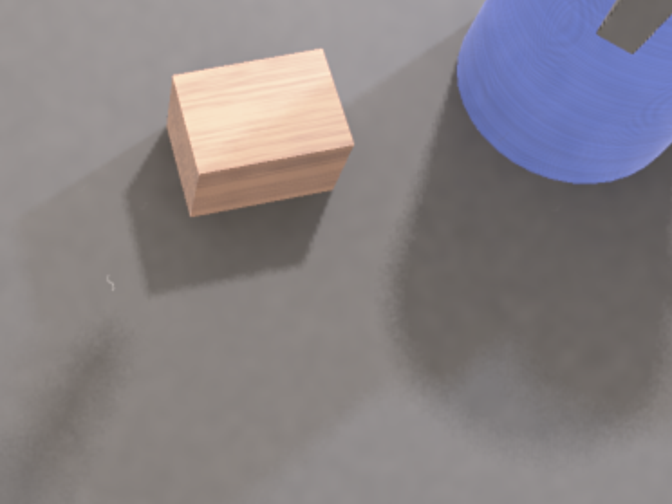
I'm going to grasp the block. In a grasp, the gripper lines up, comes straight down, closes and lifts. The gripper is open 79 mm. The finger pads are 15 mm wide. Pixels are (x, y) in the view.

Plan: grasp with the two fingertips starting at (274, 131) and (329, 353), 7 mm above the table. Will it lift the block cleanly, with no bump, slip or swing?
No
